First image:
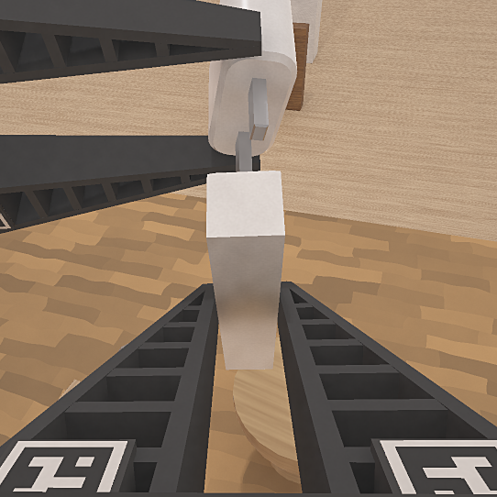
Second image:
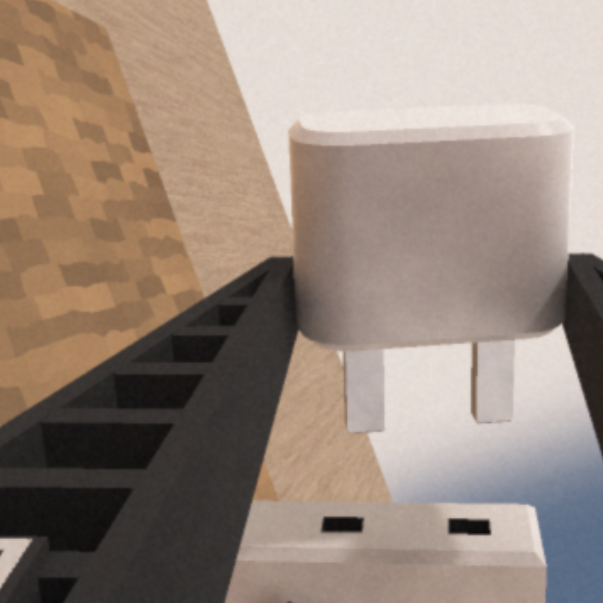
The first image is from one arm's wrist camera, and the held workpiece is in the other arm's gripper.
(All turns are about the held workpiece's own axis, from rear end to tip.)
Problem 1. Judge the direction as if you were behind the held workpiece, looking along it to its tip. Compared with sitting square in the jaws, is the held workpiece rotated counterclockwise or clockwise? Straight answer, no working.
counterclockwise
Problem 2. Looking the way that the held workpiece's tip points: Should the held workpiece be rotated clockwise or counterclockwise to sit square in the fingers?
clockwise
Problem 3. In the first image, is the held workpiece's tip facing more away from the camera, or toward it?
toward
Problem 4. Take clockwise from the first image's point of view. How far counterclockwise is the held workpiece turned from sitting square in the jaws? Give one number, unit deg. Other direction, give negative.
-12
